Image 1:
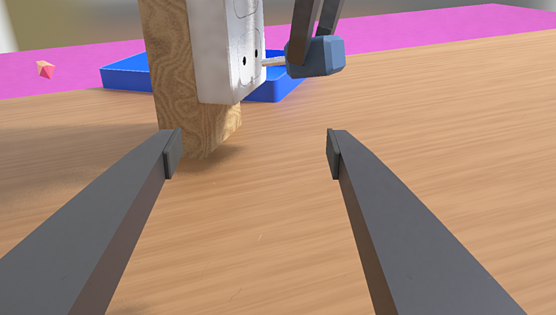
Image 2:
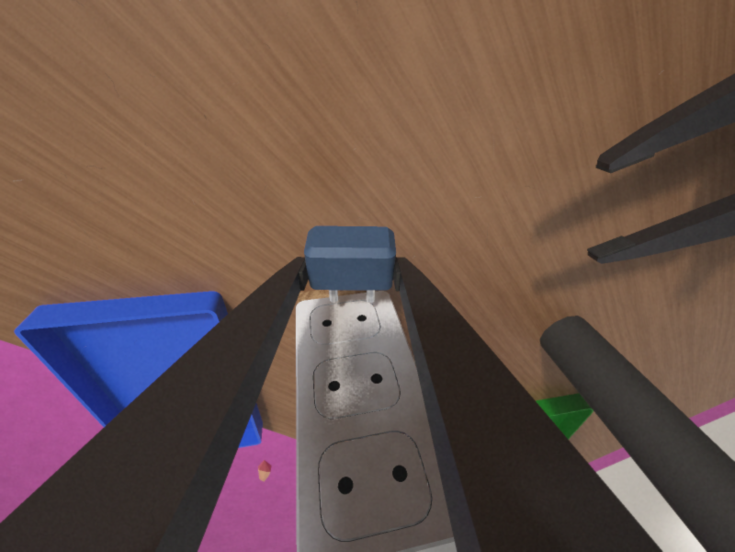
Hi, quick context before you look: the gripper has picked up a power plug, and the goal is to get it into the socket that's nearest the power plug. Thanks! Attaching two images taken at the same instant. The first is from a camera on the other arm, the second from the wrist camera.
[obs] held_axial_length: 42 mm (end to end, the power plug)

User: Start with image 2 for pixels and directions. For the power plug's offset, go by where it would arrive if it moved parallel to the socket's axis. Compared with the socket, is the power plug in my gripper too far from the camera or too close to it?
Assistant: It's too far from the camera.
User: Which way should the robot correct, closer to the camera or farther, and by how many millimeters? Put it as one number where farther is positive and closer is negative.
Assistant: -1.8 mm
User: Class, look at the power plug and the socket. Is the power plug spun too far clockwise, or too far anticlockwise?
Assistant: clockwise
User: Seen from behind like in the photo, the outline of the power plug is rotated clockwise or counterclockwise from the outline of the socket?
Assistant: clockwise
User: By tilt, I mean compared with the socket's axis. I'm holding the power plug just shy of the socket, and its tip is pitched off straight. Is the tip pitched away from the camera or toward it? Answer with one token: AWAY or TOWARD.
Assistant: AWAY
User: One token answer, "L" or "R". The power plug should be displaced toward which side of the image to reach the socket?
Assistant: L
